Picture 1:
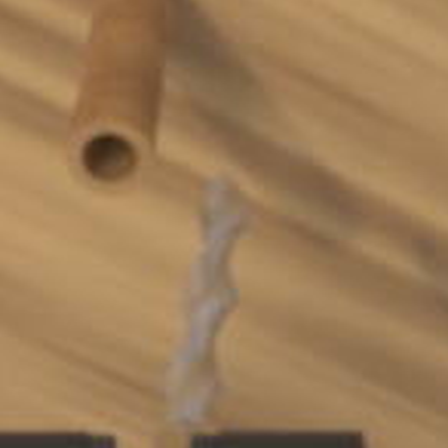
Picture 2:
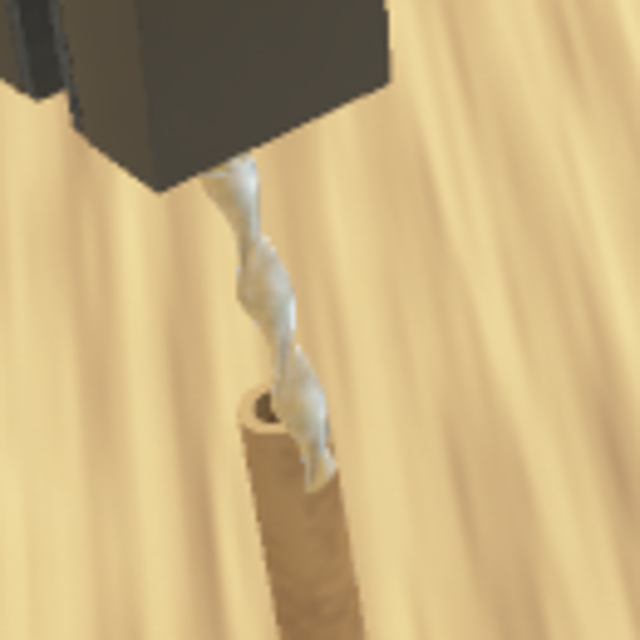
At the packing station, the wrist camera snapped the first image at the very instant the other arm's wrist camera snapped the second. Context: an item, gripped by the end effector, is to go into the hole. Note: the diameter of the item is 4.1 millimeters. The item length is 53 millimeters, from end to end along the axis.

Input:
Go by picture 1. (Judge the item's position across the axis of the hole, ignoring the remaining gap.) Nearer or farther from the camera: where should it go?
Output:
nearer
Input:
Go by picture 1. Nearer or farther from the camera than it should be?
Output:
farther
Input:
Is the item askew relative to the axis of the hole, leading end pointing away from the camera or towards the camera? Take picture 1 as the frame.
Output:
Towards
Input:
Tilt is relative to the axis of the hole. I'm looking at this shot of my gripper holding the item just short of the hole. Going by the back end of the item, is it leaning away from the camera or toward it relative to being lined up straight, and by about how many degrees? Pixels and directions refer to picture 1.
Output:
Away from the camera, 4.5°
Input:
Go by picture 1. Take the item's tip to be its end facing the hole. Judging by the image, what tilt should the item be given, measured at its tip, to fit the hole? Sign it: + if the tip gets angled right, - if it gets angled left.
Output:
-4.0°
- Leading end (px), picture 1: [230, 191]
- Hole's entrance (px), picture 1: [109, 158]
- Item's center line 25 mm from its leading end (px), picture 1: [192, 398]
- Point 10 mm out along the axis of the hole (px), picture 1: [98, 226]
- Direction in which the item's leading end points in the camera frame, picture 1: [0.08, -0.65, 0.76]
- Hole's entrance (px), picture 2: [281, 405]
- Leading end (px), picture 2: [320, 475]
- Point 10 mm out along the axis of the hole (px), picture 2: [262, 304]
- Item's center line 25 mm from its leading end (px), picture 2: [239, 211]
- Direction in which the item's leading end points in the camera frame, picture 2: [0.15, 0.80, 0.58]
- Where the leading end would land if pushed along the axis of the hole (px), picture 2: [321, 478]
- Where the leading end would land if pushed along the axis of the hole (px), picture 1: [230, 190]
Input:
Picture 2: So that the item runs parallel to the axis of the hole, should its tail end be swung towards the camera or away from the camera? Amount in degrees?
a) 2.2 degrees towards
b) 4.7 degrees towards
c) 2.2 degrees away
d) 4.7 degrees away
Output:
a
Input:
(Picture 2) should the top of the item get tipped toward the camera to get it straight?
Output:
yes
